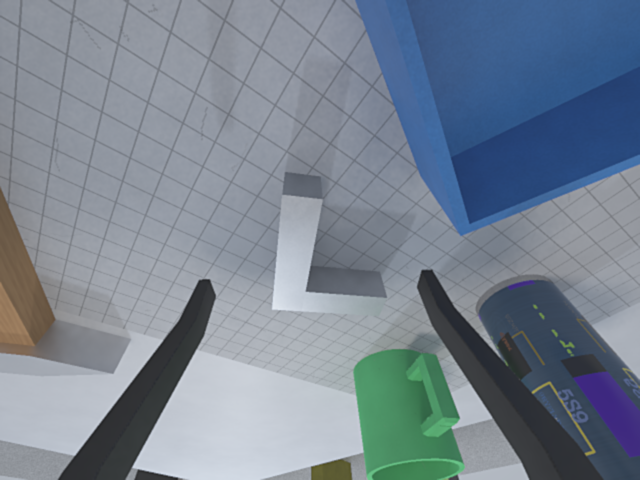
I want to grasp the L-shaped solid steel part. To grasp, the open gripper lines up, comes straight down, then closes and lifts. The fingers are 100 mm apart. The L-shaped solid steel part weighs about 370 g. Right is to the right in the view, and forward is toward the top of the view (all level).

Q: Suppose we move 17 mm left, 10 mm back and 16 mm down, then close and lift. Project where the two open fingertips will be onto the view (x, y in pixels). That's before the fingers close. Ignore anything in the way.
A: (193, 279) and (375, 271)

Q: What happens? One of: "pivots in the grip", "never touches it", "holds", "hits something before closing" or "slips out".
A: holds

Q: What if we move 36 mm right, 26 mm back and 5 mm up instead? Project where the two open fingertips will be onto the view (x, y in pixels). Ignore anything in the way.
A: (290, 326) and (477, 317)

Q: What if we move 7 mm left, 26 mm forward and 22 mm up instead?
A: (164, 285) and (434, 273)
